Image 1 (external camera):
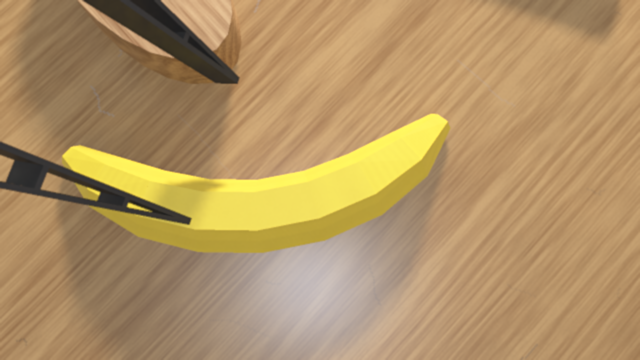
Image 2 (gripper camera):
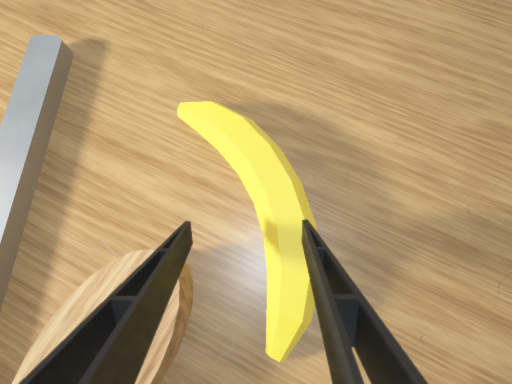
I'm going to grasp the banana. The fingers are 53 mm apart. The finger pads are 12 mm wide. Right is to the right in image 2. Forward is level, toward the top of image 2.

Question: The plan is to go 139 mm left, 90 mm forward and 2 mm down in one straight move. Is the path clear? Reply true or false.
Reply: true
